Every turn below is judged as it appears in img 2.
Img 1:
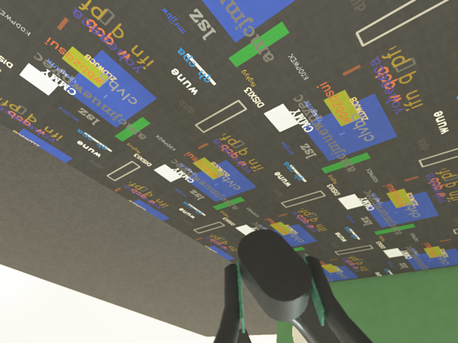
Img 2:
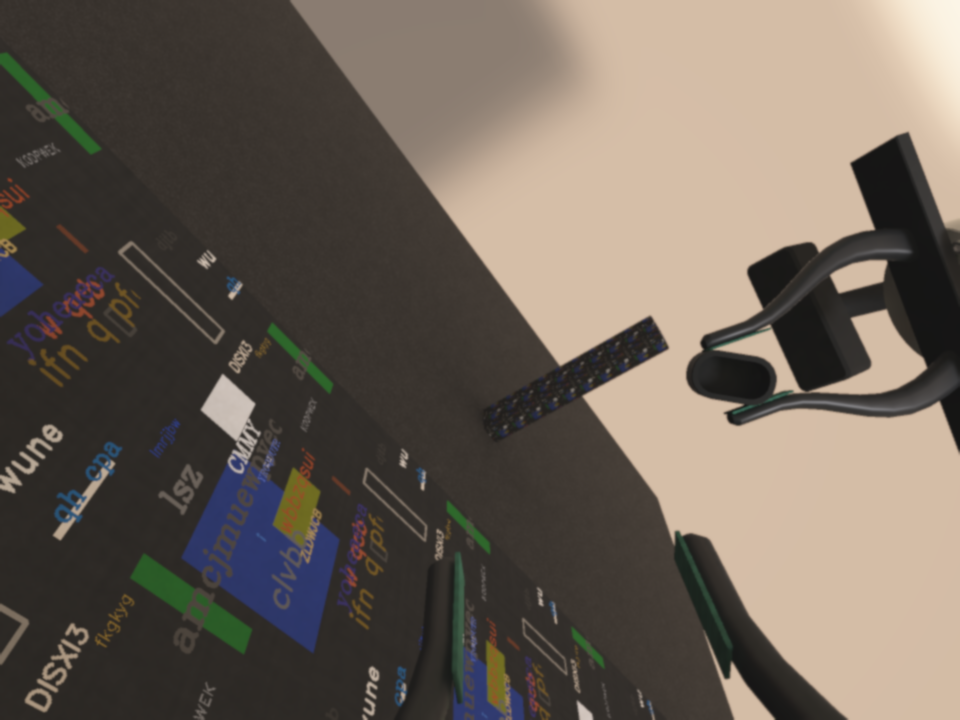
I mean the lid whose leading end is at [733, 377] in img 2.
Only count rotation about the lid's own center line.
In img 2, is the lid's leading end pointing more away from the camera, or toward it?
toward
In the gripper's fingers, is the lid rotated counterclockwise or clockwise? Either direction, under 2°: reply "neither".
clockwise
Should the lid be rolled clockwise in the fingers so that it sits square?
no
